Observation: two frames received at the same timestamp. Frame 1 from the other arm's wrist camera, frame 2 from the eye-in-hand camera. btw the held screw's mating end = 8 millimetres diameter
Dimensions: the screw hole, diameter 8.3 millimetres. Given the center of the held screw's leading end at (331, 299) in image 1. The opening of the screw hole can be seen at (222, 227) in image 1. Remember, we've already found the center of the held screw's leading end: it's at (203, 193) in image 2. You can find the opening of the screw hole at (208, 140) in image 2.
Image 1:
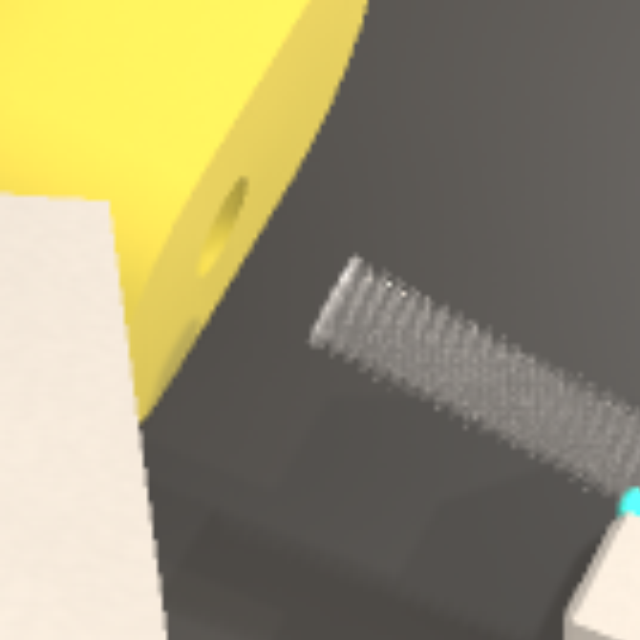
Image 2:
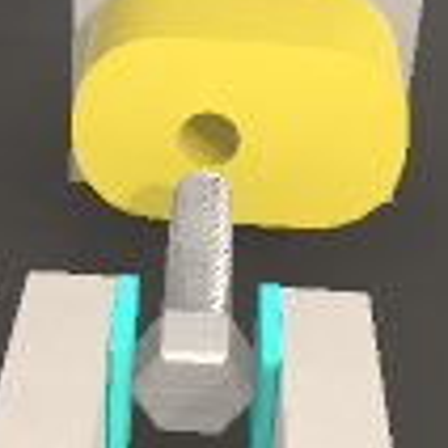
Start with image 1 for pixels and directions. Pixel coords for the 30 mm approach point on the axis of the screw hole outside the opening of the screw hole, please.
(583, 392)
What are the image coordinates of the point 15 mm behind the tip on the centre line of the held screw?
(507, 391)
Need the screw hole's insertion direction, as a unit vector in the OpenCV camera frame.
[-0.88, -0.42, 0.23]
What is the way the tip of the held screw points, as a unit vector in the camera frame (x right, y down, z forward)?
[-0.87, -0.47, 0.13]
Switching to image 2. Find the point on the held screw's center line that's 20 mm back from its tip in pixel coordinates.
(197, 296)
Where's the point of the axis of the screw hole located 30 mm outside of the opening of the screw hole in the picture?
(200, 266)
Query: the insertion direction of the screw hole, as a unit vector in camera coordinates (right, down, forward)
[-0.02, -0.62, 0.79]
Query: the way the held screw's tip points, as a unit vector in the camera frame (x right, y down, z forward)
[-0.01, -0.70, 0.72]
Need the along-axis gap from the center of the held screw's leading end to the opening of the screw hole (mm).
10
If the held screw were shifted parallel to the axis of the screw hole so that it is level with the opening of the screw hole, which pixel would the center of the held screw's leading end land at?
(205, 156)
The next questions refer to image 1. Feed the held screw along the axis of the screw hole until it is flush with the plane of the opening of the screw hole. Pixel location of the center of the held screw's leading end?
(218, 247)
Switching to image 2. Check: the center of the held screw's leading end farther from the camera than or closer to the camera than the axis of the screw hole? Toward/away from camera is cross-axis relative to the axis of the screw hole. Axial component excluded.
farther
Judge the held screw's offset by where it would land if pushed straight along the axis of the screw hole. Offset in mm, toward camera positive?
-3 mm
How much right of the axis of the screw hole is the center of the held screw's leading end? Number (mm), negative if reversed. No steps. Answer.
0
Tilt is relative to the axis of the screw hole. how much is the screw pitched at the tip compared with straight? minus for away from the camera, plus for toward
+6°
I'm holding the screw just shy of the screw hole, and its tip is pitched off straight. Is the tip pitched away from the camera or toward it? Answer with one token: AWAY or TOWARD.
TOWARD
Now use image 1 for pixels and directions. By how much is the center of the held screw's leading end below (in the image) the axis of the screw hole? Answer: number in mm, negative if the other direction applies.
+2
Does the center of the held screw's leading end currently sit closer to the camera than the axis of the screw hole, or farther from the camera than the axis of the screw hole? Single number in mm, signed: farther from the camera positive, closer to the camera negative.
+2
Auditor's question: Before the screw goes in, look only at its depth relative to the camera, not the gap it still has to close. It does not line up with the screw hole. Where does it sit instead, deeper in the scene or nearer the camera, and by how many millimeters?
Deeper in the scene, 2 mm
